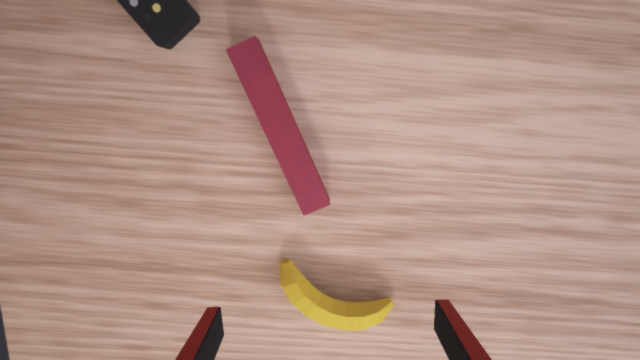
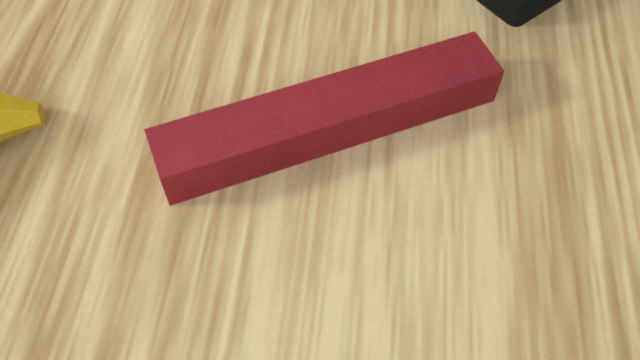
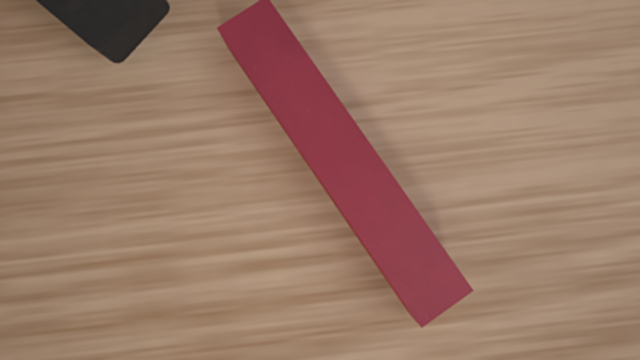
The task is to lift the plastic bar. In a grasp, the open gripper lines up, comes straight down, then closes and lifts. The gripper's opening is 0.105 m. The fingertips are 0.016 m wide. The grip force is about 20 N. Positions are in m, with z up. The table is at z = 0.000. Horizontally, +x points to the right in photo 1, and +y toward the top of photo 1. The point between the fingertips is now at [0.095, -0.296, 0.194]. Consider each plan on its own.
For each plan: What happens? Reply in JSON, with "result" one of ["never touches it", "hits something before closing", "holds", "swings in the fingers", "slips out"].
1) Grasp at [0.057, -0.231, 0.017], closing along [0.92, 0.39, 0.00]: {"result": "holds"}
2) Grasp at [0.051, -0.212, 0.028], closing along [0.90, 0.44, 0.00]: {"result": "never touches it"}
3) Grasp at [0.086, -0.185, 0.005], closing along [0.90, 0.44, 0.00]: {"result": "hits something before closing"}
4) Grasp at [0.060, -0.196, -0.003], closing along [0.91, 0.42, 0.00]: {"result": "hits something before closing"}
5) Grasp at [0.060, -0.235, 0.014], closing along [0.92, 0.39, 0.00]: {"result": "holds"}
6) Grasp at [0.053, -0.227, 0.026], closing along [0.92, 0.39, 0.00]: {"result": "never touches it"}
